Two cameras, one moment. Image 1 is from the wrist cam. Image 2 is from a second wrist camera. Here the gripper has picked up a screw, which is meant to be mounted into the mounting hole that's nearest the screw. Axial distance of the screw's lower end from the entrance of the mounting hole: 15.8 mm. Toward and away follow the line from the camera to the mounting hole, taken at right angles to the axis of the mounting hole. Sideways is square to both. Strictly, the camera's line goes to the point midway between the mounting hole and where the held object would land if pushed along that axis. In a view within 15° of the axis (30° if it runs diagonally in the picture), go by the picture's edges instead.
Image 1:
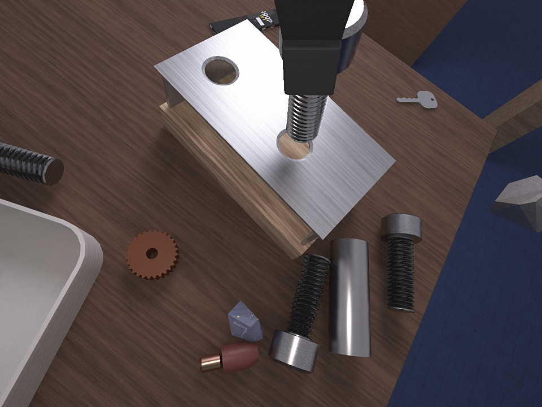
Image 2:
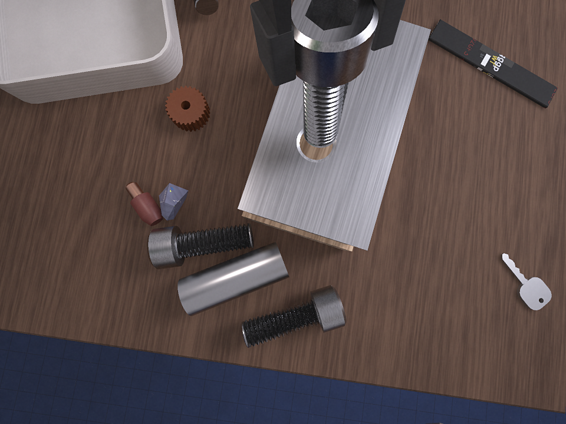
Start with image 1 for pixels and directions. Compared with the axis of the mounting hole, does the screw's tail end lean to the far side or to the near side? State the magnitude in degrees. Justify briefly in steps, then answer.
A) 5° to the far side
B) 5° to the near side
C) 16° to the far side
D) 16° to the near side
Tip at (302, 129)
20 mm back along its center line: (306, 107)
If it were straight, that would be at (314, 107)
The difference has a component of 2.8 px to the near side
At about 1.46 px/mm, that's 2.8 / 1.46 = 1.9 mm
Its tail end leans asin(1.9 / 20) = 5° that way, so its tip points to the far side
Answer: B
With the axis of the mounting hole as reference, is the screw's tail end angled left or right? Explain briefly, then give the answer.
Tip at (302, 129)
20 mm back along its center line: (306, 107)
If it were straight, that would be at (314, 107)
The difference has a component of 7.4 px left
At about 1.89 px/mm, that's 7.4 / 1.89 = 3.9 mm
Its tail end leans asin(3.9 / 20) = 11° that way, so its tip points right
Answer: left
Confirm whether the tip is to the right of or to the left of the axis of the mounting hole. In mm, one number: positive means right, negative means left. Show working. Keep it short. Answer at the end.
Tip at (302, 129), mounting hole at (295, 144)
Gap along the axis ≈ 15.8 mm
Pushed straight in, it lands at (294, 143)
Its miss has a component of 0.4 px left
Scale that way ≈ 1.54 px/mm
Offset = 0.4 / 1.54 = 0.3 mm
Answer: -0.3
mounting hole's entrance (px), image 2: (316, 142)
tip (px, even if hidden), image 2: (320, 133)
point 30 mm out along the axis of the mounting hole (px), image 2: (324, 123)
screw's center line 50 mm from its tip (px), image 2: (326, 66)
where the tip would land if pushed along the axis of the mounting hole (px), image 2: (316, 142)
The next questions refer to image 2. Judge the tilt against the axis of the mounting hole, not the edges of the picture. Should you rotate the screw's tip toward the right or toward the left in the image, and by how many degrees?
Toward the left, 10°
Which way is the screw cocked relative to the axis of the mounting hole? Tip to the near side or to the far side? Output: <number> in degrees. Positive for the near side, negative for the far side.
8
